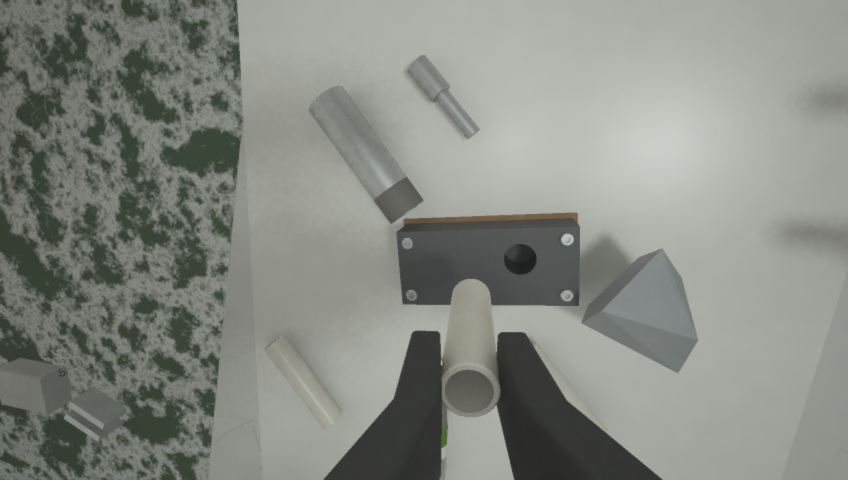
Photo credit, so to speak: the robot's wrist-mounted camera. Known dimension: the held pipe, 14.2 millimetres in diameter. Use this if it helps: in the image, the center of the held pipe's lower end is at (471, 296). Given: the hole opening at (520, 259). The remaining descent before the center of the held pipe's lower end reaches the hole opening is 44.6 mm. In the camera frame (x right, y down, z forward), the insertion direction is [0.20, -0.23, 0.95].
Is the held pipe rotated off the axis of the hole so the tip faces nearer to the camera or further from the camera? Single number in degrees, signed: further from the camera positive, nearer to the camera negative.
0.5
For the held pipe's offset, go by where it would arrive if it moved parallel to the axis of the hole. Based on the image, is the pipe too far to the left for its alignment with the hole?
Yes
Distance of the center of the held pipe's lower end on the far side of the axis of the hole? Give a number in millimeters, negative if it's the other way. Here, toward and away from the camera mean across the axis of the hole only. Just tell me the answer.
4.5
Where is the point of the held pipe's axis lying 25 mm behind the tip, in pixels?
(470, 324)
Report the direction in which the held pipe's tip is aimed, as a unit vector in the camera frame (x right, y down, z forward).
[0.11, -0.23, 0.97]
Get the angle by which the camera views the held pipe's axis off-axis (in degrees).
20.4
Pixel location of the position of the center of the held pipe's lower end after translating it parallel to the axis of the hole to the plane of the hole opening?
(480, 264)
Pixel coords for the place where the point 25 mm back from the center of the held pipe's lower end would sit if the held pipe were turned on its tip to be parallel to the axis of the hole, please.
(463, 324)
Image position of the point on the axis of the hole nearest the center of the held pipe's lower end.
(522, 292)
